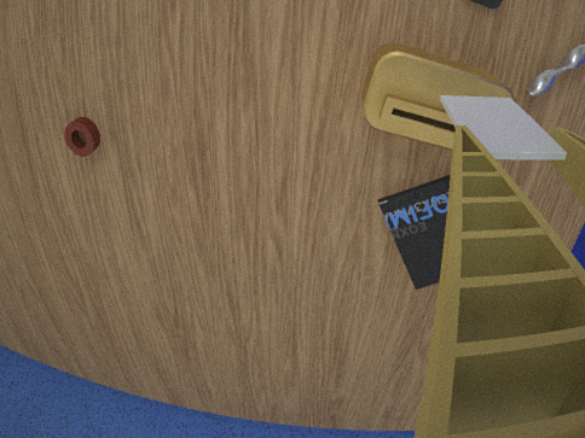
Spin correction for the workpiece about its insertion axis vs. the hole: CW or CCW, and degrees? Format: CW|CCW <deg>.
CW 15.3
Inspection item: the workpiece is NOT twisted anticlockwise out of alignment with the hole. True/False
False
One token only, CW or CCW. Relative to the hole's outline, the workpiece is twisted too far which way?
CCW
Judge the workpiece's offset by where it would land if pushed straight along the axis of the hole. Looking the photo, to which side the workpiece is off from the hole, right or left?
Right
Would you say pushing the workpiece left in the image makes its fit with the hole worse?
No
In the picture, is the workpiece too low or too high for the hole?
It's too high in the picture.
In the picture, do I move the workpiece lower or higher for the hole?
Move it lower in the picture.
